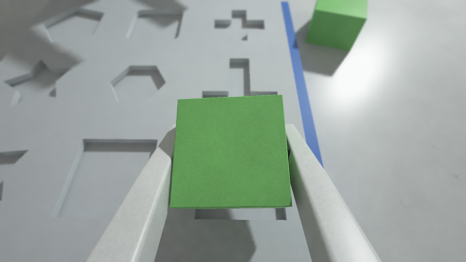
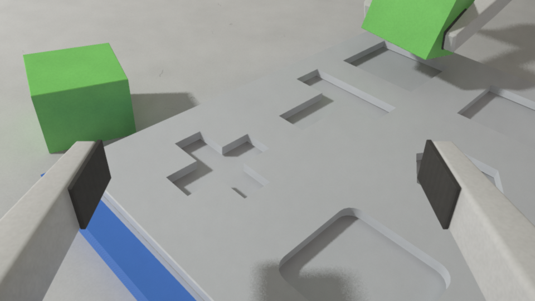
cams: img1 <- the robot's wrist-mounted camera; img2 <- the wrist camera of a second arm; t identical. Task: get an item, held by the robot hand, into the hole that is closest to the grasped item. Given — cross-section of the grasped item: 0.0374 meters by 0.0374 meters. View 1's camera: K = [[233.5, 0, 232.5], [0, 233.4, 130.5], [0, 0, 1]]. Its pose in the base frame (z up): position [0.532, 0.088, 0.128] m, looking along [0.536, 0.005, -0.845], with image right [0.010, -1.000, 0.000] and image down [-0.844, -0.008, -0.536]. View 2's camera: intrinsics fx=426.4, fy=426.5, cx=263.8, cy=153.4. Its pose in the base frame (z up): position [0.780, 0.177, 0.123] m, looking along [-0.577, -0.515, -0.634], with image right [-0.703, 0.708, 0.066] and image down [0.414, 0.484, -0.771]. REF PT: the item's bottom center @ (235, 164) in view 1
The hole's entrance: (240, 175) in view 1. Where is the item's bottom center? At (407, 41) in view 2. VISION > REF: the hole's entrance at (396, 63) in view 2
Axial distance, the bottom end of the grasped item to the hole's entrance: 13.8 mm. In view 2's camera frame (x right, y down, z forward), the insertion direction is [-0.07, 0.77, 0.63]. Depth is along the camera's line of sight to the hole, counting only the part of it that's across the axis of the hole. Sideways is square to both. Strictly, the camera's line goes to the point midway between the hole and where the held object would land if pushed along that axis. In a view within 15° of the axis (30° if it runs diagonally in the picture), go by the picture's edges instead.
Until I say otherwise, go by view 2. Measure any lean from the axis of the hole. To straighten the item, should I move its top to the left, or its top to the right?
Top to the left
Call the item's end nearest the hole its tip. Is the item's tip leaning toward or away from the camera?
It's leaning toward the camera.
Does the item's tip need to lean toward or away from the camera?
It needs to lean away from the camera.
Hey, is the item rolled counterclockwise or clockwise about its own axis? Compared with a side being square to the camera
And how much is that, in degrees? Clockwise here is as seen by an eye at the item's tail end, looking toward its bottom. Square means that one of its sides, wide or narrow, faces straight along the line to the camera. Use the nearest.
Clockwise, 20°
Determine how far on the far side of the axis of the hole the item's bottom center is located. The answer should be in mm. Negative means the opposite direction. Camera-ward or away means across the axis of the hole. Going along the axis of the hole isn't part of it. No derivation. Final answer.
-1
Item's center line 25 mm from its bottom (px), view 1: (230, 150)
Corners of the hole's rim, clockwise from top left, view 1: (201, 139), (278, 140), (286, 220), (194, 219)
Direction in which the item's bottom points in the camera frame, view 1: [0.08, 0.33, 0.94]
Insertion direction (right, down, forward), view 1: [0.00, 0.54, 0.84]
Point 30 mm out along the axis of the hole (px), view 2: (412, 9)
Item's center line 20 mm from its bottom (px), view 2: (425, 3)
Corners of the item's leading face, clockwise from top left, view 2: (360, 27), (393, 26), (452, 54), (425, 60)
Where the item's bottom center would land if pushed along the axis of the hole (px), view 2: (400, 65)
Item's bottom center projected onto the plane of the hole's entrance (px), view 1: (235, 175)
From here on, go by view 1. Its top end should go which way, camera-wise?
Away from the camera.
